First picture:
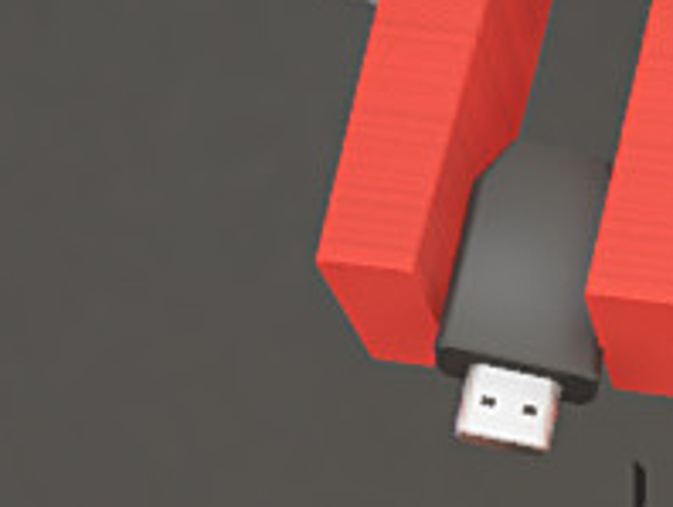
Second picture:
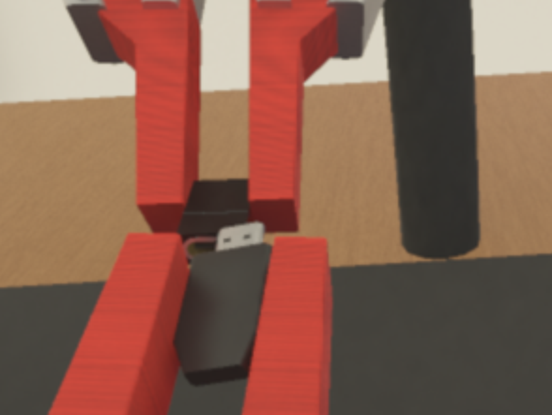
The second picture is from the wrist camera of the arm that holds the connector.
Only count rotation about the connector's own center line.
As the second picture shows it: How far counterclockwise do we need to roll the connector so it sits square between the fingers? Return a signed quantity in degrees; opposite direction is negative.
-14
